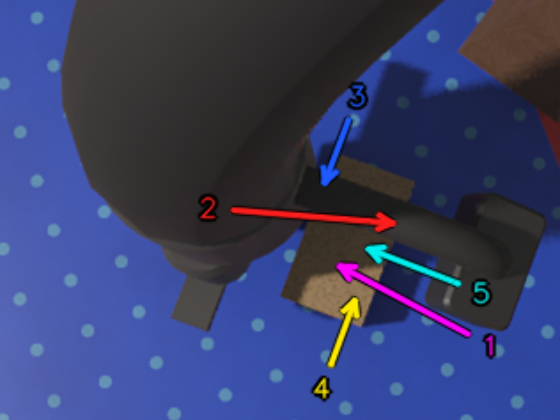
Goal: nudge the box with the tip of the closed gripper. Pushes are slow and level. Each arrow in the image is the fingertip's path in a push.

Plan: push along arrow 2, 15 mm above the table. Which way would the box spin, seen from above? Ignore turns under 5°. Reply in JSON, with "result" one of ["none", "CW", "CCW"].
{"result": "CW"}
